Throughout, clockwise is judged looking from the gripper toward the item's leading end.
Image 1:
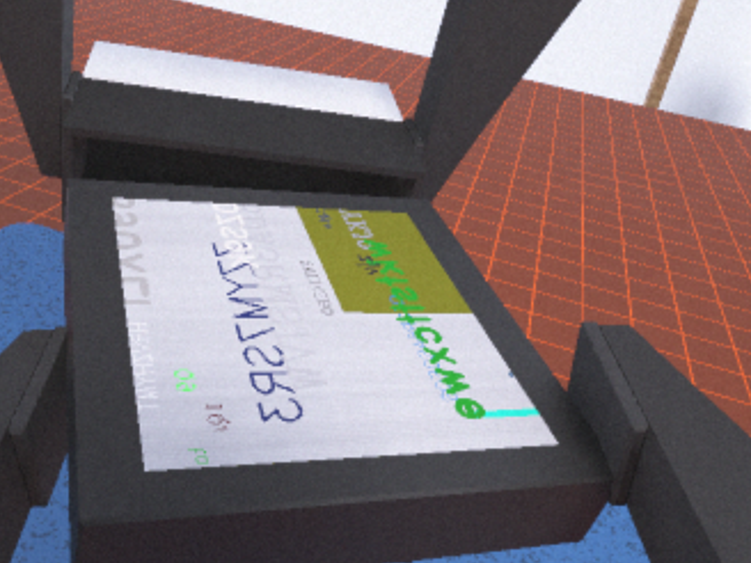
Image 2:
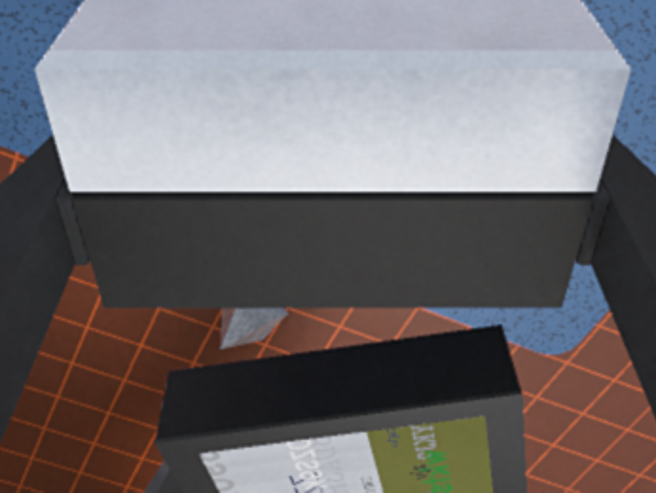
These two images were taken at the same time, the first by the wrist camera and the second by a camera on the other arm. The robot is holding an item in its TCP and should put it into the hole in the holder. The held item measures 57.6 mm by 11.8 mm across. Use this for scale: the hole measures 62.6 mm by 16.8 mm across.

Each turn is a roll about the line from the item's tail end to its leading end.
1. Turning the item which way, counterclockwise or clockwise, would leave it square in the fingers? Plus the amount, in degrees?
15 deg counterclockwise
